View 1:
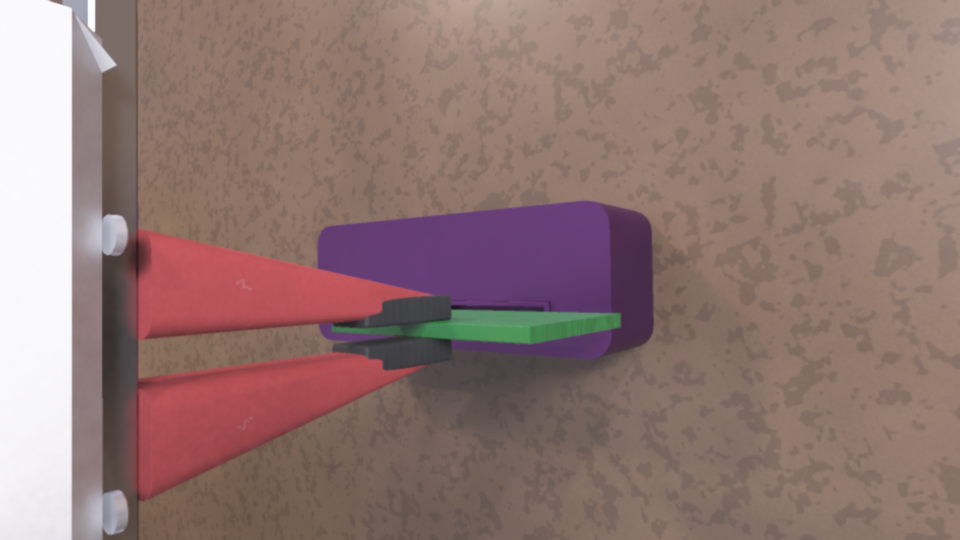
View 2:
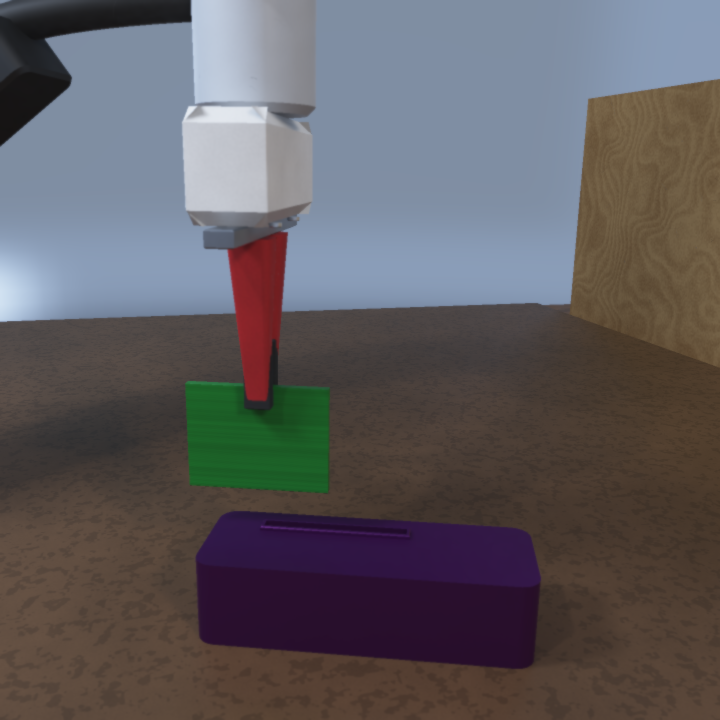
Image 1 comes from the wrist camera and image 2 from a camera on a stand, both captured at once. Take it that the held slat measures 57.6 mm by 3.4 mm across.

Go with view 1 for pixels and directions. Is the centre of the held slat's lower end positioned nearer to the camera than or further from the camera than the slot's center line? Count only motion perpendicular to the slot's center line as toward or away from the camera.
Nearer

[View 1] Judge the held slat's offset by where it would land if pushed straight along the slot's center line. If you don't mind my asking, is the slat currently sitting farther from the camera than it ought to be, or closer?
closer
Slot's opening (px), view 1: (467, 312)
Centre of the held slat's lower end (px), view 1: (523, 317)
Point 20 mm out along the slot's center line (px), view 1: (427, 315)
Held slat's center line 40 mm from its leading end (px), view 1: (429, 328)
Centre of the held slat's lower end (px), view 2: (259, 487)
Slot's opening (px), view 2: (335, 527)
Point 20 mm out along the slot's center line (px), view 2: (335, 482)
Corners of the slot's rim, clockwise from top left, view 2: (266, 520), (407, 529), (406, 534), (264, 525)
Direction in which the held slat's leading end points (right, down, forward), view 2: [-0.02, 0.97, 0.25]
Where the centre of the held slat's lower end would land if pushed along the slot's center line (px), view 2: (259, 522)
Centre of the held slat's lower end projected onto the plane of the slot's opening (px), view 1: (551, 314)
